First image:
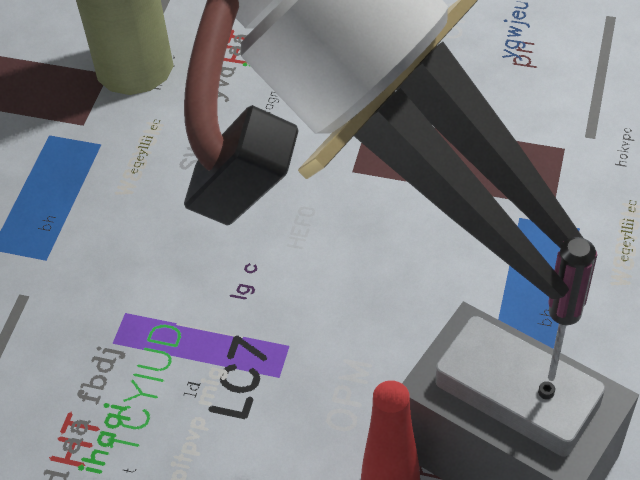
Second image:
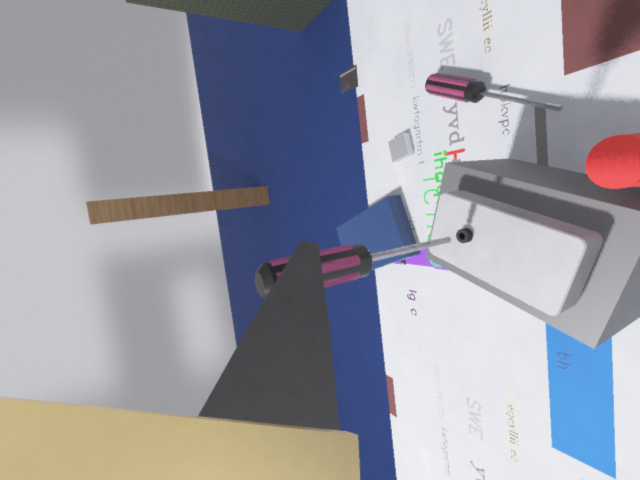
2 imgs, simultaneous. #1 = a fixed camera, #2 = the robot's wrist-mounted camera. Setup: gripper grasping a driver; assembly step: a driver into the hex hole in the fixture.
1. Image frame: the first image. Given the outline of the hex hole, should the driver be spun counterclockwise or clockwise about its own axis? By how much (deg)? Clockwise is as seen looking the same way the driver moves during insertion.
Unclear from this view: probably between 16.0° clockwise and 21.0° counterclockwise. A closer look or another angle would help.
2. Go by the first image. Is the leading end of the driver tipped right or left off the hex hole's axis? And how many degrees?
0.0°
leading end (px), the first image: (551, 378)
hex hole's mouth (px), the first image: (547, 388)
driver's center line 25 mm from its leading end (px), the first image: (556, 353)
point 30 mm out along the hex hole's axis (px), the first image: (553, 358)
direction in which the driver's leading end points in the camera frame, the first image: [0.04, 0.60, 0.80]
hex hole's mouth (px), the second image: (461, 236)
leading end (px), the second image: (448, 239)
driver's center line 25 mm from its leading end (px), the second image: (418, 246)
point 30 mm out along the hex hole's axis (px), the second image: (426, 244)
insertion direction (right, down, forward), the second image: [0.85, -0.16, 0.50]
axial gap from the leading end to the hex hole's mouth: 10.1 mm
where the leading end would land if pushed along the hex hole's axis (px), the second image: (460, 236)
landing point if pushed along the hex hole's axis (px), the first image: (549, 387)
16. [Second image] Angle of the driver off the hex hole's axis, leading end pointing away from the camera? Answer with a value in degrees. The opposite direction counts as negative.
0.0
